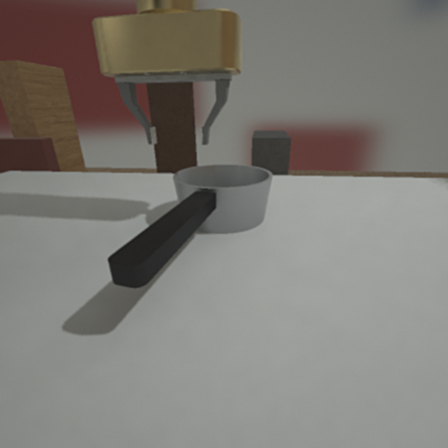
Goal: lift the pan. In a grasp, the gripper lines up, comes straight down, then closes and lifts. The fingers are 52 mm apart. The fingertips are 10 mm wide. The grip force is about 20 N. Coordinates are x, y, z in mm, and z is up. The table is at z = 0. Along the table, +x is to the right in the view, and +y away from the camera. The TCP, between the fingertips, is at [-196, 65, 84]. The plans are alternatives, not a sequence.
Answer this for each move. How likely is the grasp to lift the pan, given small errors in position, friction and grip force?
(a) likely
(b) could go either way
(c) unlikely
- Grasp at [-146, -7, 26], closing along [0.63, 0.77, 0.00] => c
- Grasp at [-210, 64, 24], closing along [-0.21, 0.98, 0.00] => c
